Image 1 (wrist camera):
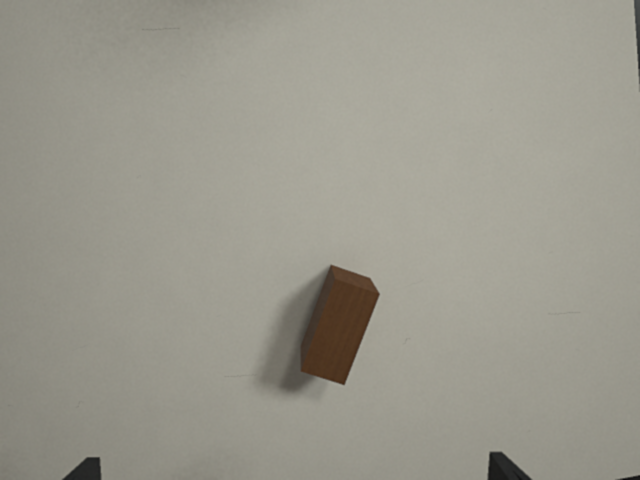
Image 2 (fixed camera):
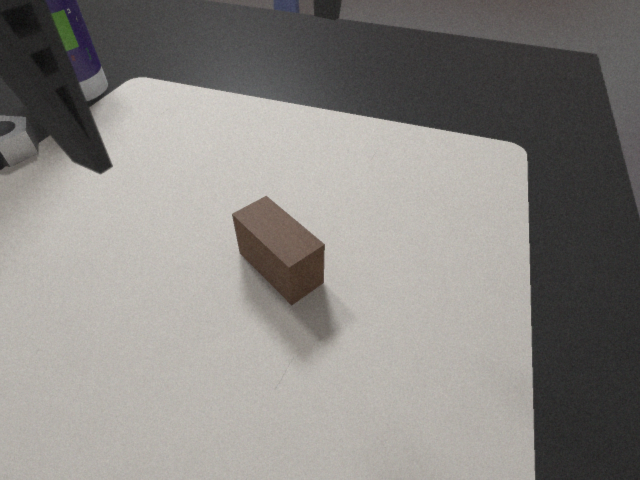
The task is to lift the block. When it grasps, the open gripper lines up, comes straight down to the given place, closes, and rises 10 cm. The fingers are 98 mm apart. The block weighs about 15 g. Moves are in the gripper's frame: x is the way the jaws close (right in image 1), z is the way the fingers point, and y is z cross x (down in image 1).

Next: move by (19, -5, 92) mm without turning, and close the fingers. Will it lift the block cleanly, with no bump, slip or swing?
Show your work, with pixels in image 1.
Open fingertips: (232, 326) and (450, 325)
Their height above the table: 17 mm
Way in: clear.
The fingers overlap it by 11 mm from their tips.
Width at the pads: 23 mm
Once gripped, the pads press on it about 10° from head-on.
Weight: about 15 g
Center of mass: (337, 322), 1 mm horizontally from the middle of where it's gripped
The pads can hold that.
Answer: Yes

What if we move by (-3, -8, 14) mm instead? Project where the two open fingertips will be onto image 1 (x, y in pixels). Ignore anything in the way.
(112, 412) and (461, 409)
